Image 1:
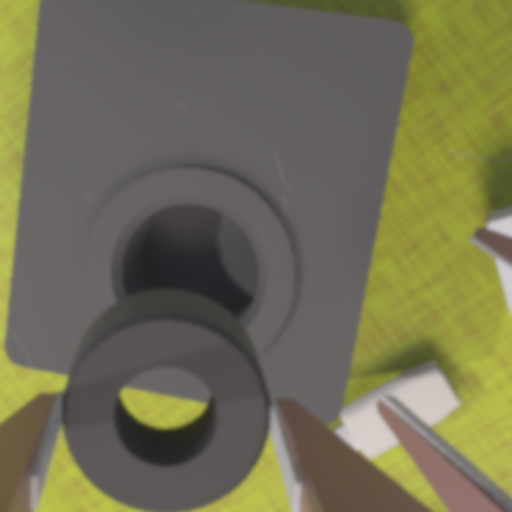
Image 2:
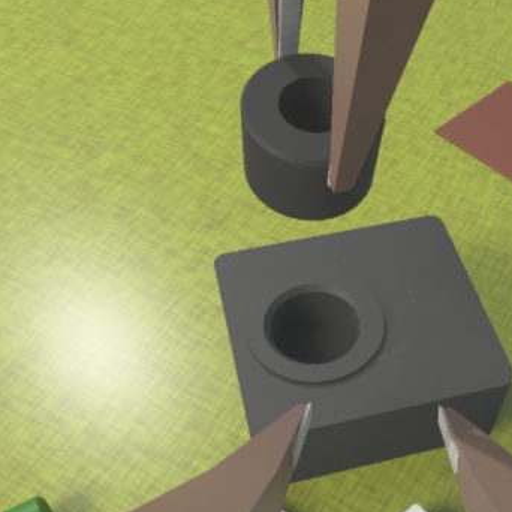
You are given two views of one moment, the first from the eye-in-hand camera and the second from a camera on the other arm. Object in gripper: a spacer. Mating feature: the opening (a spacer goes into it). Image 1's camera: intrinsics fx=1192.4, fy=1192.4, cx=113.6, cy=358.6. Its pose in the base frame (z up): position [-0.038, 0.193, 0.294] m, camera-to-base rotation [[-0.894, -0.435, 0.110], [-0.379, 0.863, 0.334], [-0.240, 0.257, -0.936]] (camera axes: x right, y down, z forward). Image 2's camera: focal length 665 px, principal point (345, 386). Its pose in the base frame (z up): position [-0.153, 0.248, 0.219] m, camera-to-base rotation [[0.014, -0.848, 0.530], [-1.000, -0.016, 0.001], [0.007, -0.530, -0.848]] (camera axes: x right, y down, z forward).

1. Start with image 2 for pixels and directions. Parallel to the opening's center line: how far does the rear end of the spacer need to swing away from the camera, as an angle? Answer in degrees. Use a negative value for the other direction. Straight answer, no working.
+11
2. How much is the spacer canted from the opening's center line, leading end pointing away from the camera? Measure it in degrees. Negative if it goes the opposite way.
+11
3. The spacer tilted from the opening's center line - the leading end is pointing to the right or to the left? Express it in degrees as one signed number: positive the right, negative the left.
-5
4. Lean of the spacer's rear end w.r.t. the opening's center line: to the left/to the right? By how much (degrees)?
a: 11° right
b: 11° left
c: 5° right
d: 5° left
c
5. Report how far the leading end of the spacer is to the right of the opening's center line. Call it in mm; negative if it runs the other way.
+1
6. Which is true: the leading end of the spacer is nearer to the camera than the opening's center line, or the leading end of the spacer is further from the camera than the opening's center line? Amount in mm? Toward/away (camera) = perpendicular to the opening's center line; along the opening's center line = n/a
11 mm nearer
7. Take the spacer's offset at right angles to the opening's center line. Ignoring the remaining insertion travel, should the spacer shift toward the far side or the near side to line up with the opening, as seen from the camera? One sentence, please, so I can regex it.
It should shift toward the far side.
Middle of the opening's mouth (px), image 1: (187, 275)
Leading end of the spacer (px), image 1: (165, 382)
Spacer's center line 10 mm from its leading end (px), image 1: (165, 400)
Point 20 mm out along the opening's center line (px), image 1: (169, 293)
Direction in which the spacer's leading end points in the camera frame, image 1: [0.04, -0.24, 0.97]
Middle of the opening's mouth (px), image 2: (314, 323)
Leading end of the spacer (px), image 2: (309, 166)
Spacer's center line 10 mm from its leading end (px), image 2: (311, 136)
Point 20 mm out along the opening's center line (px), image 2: (312, 284)
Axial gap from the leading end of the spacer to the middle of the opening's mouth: 74 mm
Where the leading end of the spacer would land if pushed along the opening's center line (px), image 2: (318, 348)
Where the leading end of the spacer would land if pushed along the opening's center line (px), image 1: (233, 289)
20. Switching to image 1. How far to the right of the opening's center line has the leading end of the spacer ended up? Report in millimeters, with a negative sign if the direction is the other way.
+10
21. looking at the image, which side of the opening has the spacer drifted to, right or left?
right
